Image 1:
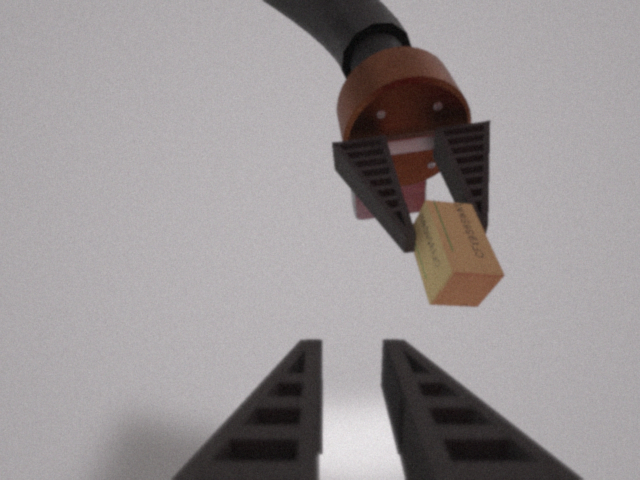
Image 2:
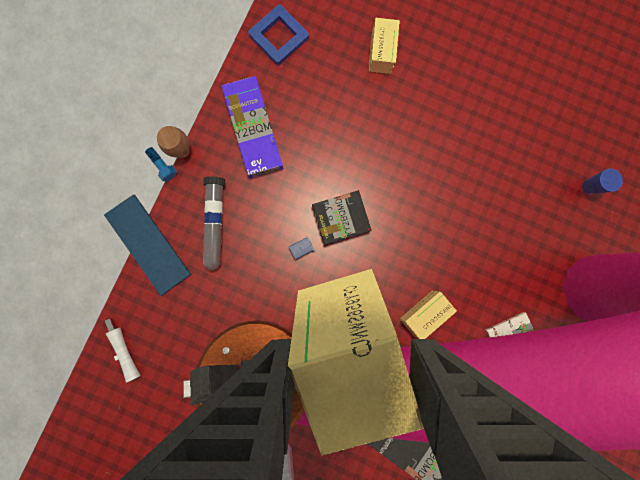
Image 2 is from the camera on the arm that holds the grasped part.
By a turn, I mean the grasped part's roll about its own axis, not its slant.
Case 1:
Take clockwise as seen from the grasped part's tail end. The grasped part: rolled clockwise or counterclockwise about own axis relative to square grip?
Counterclockwise
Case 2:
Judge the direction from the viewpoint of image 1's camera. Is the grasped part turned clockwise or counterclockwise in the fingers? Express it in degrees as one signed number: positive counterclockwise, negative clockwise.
-18
